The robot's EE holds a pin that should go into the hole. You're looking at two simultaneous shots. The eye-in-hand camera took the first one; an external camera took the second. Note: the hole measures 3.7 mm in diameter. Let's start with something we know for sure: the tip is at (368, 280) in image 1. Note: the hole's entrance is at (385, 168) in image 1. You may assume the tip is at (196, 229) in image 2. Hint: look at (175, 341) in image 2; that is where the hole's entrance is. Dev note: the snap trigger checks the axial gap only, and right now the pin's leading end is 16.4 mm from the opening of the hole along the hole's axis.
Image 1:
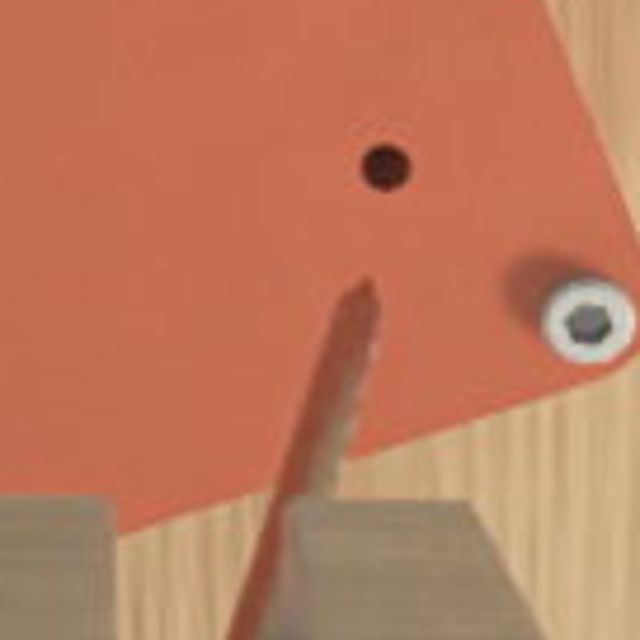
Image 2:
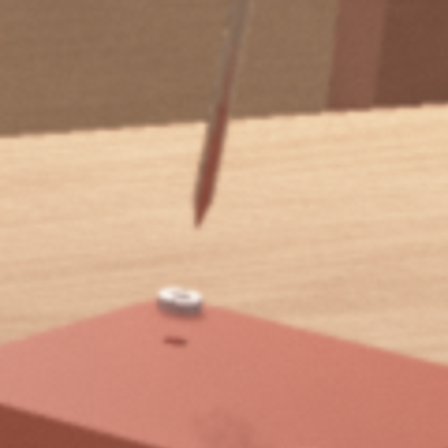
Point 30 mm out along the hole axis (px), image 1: (415, 402)
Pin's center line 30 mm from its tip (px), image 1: (283, 564)
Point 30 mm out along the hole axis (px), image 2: (199, 127)
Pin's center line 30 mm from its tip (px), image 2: (238, 22)
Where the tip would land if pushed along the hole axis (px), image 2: (183, 345)
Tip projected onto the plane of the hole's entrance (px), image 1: (357, 167)
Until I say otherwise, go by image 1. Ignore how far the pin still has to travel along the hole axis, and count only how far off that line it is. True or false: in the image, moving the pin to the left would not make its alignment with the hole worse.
False
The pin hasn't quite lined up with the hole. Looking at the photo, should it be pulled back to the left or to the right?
It should be pulled back to the right.
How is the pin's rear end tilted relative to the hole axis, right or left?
Left
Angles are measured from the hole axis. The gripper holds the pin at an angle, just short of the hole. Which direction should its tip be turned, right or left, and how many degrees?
Left, 10 degrees
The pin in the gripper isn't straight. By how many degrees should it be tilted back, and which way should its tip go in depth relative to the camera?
3°, tip toward the camera
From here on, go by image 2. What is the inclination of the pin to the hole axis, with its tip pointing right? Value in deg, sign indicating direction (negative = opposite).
-5
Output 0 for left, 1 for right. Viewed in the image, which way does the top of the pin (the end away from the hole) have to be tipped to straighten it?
0
